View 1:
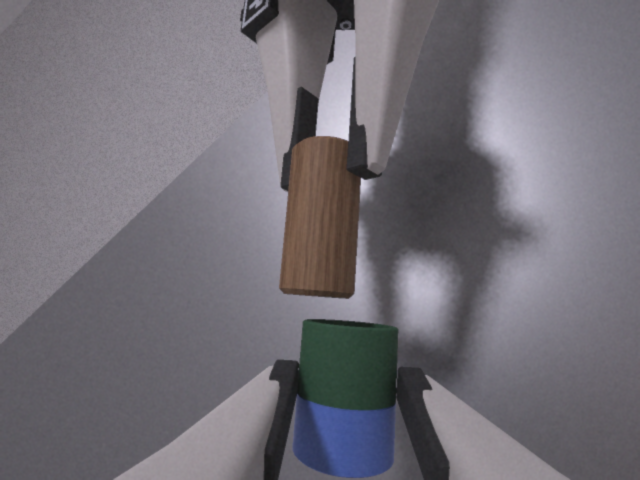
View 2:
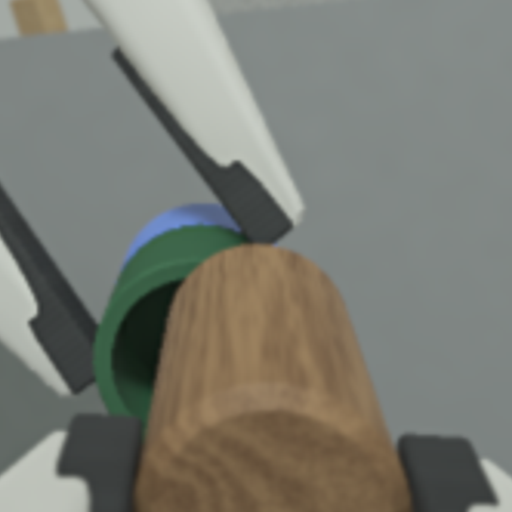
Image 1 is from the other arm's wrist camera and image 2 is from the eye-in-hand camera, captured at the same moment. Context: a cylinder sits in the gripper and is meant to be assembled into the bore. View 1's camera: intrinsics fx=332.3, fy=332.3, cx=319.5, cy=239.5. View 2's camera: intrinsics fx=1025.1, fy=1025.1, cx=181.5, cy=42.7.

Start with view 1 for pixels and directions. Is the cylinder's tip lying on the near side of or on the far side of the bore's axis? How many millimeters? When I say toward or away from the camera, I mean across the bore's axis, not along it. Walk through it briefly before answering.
View 1: tip at (316, 296), bore at (350, 323)
View 2: tip at (258, 330), bore at (197, 362)
Let g be the gap along the axis, d the offset away from view 1's camera, and s the offset to the right in view 1
s ≈ -9.8 mm
In view 1 it looks 6.5 mm out along the axis: 1.0 g + 0.06 d = 6.5
In view 2 it looks 6.7 mm across the axis (right is positive): 0.69 d - 0.72 s = 6.7
Solving: g = 6.5 mm, d = -0.5 mm
=> 0.5 mm to the near side
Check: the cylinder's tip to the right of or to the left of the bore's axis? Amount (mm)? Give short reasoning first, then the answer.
Tip at (316, 296), bore at (350, 323)
Gap along the axis ≈ 6.6 mm
Pushed straight in, it lands at (314, 320)
Its miss has a component of 35.7 px left
Scale that way ≈ 3.66 px/mm
Offset = 35.7 / 3.66 = 9.8 mm
=> 9.8 mm left
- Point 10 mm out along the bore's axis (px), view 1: (352, 286)
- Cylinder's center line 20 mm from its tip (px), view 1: (321, 226)
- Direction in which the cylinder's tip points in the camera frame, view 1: [-0.08, 0.98, -0.17]
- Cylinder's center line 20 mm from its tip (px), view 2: (263, 400)
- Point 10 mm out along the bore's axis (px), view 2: (193, 395)
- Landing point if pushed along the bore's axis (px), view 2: (257, 312)
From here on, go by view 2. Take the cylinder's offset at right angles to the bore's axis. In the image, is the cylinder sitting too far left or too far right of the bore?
Right
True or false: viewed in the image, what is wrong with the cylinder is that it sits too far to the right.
True
